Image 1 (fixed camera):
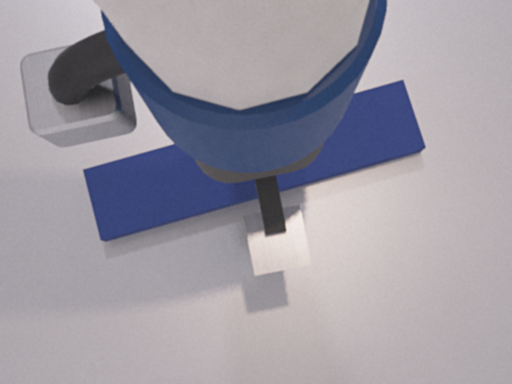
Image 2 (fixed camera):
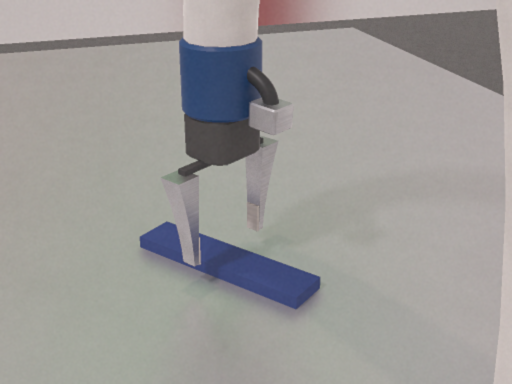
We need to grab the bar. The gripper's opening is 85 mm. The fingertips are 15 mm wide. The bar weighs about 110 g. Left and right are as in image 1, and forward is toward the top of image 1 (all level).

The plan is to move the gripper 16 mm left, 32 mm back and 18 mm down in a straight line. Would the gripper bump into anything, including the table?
Yes
